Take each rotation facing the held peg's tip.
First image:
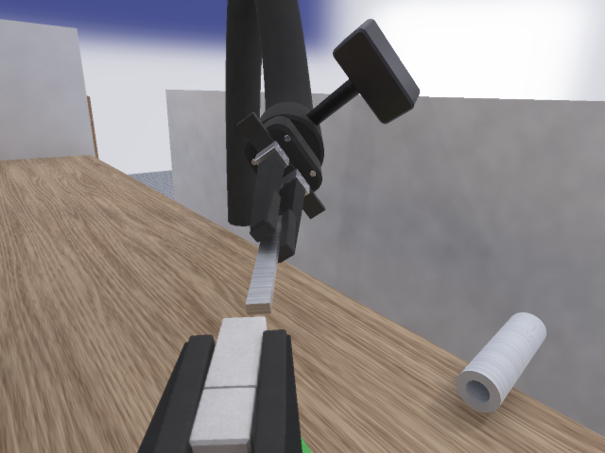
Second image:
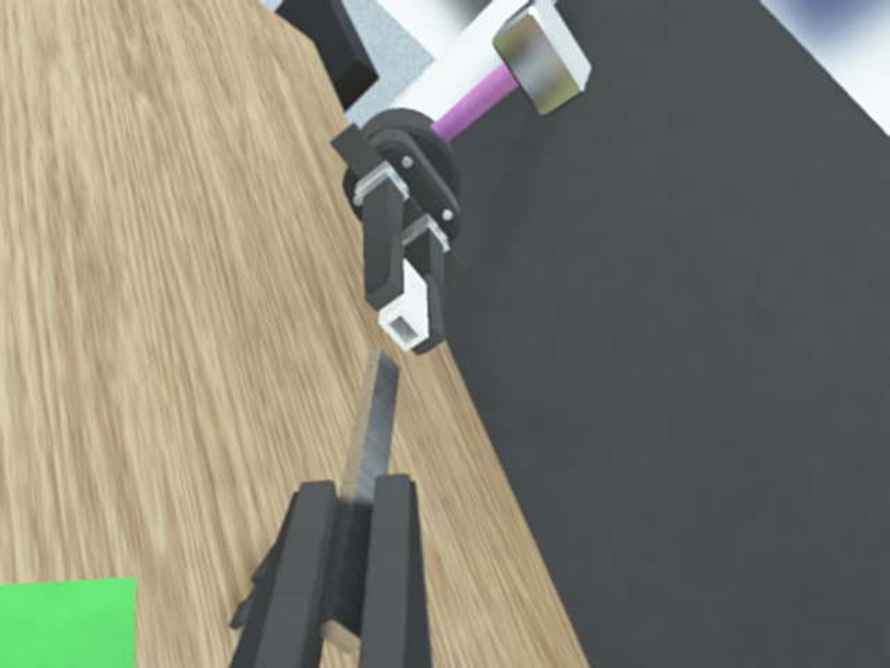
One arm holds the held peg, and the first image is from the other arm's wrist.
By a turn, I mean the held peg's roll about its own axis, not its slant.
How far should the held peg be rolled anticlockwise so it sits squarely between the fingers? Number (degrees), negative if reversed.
+31
